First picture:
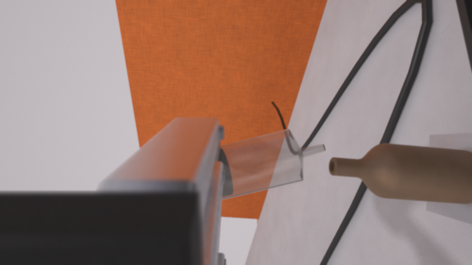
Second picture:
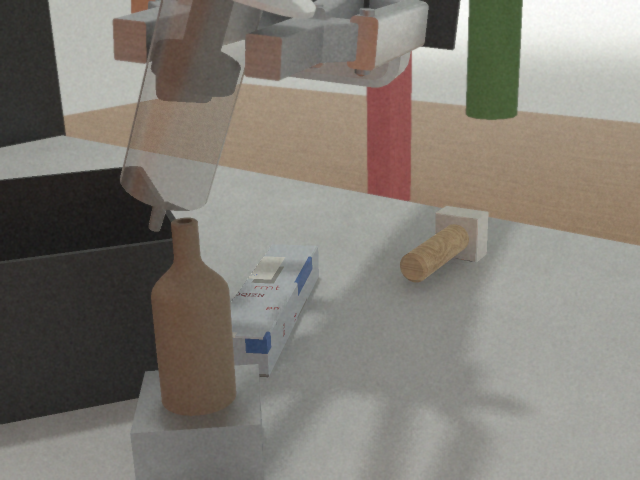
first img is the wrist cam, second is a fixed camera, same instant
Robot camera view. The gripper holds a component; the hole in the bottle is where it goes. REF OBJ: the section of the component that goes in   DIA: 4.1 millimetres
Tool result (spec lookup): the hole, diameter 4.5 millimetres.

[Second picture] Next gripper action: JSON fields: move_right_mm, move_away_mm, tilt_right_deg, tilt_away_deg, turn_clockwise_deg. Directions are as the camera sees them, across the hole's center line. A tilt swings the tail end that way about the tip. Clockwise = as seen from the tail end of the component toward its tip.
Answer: {"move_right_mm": 8.5, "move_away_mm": 6.7, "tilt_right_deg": -17, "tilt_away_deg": 13, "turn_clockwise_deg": 0}

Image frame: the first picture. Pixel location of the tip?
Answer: [324, 147]

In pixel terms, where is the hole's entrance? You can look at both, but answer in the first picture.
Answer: [332, 166]

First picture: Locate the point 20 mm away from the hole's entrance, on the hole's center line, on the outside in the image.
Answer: [284, 162]

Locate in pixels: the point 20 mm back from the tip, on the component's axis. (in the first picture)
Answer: [280, 158]

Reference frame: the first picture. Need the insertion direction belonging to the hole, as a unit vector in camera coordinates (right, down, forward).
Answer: [0.99, 0.09, 0.07]

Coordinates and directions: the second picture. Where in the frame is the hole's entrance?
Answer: [184, 221]

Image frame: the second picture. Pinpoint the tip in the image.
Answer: [154, 228]

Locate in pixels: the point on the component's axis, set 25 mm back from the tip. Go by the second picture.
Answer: [175, 148]

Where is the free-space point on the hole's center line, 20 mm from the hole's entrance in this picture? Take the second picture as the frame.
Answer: [178, 152]

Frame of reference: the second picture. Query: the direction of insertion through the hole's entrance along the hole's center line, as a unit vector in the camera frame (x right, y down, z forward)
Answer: [0.03, 0.94, 0.33]

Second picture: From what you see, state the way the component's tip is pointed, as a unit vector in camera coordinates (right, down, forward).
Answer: [-0.31, 0.84, 0.45]

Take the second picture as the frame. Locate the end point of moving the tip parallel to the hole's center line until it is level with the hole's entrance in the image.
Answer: [154, 230]

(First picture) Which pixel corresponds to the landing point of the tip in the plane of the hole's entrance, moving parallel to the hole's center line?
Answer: [325, 147]

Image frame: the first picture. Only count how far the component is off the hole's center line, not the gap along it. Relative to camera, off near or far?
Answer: Far
